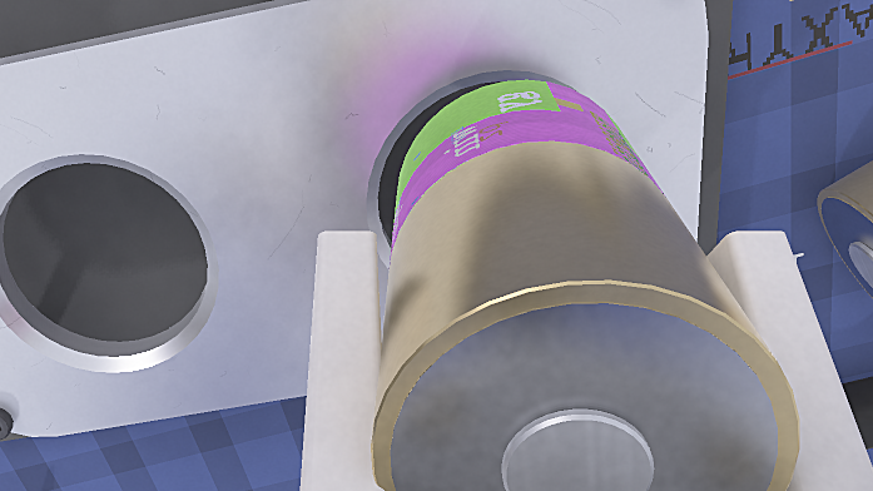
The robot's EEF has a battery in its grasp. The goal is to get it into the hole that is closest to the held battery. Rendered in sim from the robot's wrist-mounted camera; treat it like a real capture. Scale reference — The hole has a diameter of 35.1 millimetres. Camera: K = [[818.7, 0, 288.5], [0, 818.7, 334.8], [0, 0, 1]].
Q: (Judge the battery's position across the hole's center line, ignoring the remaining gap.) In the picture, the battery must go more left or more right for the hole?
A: More left

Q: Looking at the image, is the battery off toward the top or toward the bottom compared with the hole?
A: It's off toward the top of the image.

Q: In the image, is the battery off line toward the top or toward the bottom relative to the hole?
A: Toward the top

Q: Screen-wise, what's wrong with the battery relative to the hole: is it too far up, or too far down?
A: It's too far up on the screen.

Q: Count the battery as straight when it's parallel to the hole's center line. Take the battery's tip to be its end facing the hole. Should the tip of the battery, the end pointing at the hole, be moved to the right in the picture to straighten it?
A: No

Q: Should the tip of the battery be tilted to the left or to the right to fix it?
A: The tip should be tilted to the left.

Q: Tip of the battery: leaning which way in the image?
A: Right
